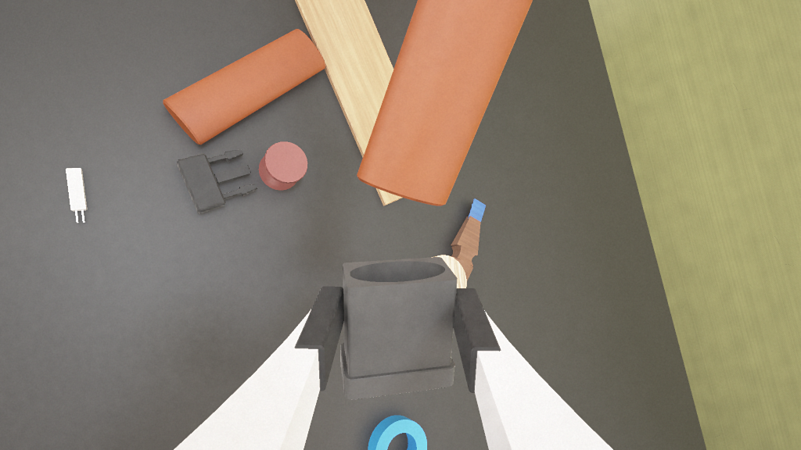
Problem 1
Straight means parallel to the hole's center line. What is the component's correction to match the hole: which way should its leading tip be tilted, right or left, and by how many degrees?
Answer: Right, 19 degrees

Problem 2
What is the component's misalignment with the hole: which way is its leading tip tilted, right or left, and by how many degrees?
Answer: Left, 19 degrees

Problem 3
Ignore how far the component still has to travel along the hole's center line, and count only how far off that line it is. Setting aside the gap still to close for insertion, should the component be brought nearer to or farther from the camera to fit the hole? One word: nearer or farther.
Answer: farther
